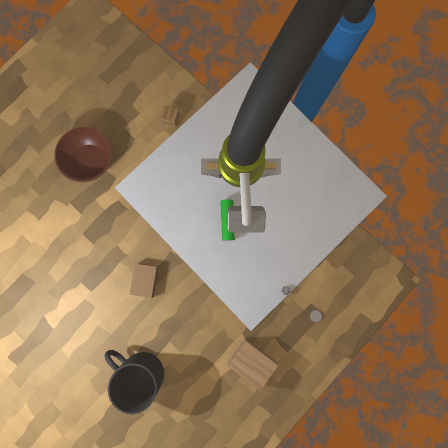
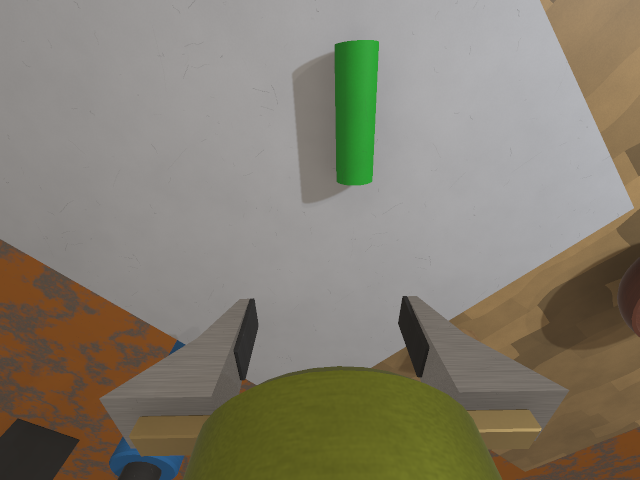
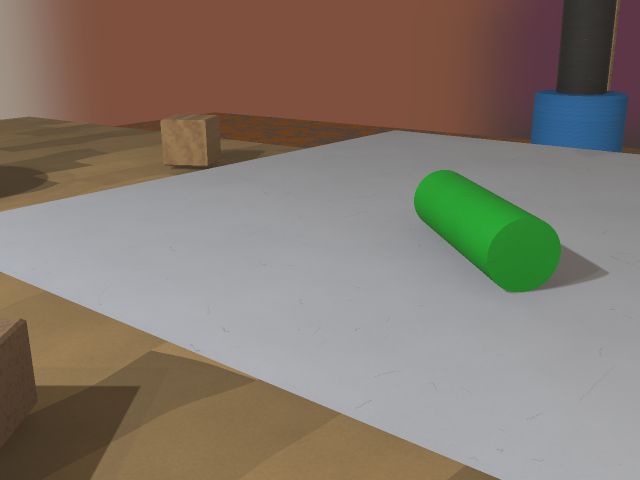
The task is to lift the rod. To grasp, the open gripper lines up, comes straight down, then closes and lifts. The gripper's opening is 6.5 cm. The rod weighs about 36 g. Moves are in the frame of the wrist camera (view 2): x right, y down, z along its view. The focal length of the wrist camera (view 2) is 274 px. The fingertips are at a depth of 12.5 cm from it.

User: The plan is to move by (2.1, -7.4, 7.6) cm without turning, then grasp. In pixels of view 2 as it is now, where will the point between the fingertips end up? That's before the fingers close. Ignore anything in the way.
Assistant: (353, 183)

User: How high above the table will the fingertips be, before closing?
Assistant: 0.7 cm

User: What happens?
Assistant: It's held firmly, and lifts cleanly.

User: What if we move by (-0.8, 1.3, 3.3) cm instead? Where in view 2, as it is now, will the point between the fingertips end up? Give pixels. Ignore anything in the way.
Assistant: (312, 318)

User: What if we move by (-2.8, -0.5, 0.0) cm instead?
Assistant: (266, 299)

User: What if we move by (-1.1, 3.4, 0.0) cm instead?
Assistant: (305, 384)

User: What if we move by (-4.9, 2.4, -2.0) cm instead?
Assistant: (200, 388)

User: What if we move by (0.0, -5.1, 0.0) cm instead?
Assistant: (328, 198)

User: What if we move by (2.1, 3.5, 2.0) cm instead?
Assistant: (367, 366)

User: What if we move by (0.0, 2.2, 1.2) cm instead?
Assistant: (327, 349)
